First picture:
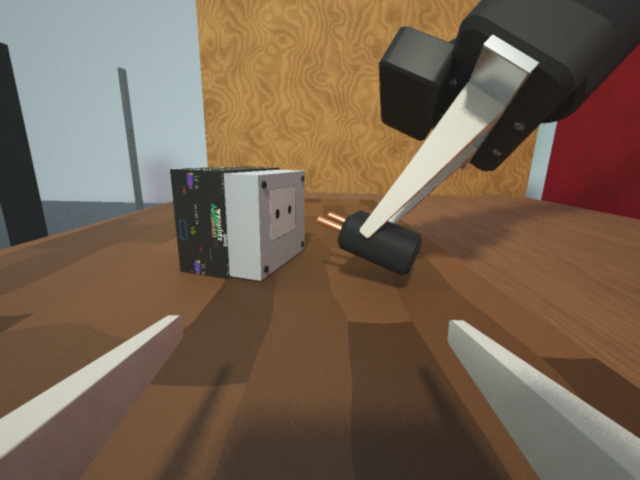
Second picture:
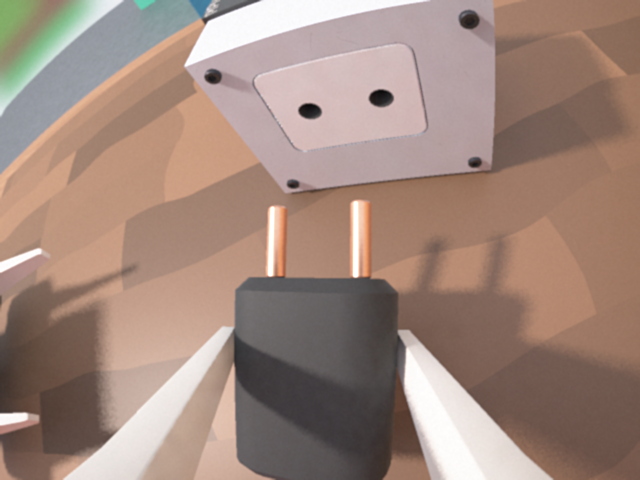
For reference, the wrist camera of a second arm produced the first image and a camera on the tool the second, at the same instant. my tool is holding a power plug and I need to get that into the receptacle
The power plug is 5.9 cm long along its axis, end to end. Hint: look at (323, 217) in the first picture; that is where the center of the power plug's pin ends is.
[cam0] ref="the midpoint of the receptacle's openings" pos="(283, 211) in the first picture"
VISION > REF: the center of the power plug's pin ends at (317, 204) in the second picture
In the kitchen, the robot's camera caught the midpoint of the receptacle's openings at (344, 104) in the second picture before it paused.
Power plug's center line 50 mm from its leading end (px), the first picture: (400, 249)
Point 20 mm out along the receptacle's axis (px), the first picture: (312, 214)
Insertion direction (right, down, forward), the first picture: [-0.95, -0.10, 0.30]
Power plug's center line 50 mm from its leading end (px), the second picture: (313, 433)
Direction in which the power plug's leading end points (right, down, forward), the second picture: [0.02, -0.99, 0.13]
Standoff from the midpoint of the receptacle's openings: 29 mm
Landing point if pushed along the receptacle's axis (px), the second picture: (326, 109)
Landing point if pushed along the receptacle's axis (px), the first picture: (280, 213)
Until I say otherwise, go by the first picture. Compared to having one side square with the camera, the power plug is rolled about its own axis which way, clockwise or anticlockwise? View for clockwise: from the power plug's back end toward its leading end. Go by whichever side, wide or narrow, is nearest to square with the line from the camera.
Anticlockwise
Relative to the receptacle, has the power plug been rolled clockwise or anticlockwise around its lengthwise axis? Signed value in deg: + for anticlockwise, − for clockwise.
-1
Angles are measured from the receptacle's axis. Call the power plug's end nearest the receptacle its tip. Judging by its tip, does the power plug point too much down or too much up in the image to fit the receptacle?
up
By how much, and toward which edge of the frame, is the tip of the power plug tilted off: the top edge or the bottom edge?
17° toward the top edge
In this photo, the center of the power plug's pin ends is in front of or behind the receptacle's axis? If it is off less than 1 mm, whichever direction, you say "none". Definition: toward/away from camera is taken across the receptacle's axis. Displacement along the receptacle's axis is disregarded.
In front
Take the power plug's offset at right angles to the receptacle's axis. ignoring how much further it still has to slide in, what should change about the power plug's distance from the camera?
make it farther
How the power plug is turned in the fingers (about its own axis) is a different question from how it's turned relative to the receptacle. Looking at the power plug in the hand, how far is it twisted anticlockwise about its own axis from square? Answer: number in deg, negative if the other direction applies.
+20
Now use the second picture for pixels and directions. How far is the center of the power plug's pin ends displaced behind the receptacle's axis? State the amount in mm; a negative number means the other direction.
+2
